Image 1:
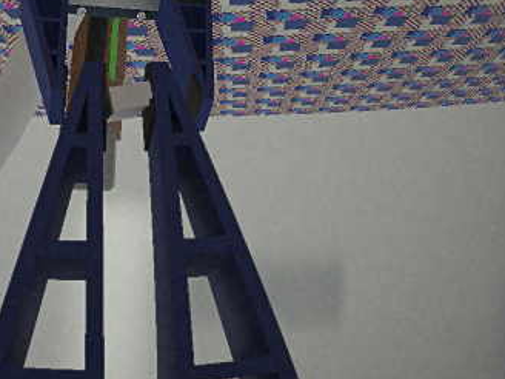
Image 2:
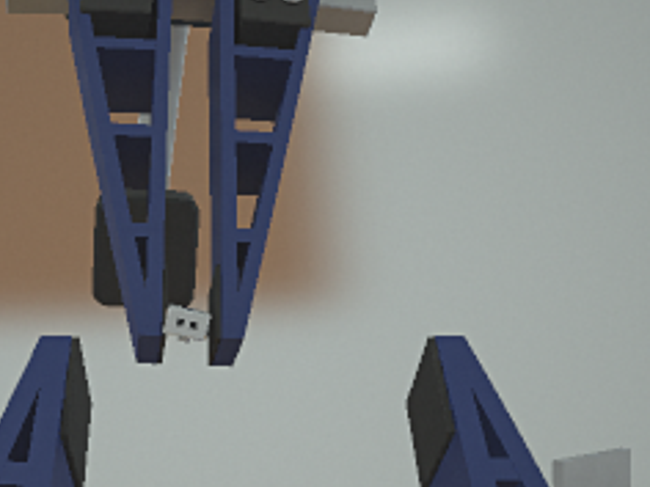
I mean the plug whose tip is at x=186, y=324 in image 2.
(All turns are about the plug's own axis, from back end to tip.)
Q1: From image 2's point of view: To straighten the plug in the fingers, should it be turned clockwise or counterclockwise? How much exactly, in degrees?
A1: counterclockwise, 10°
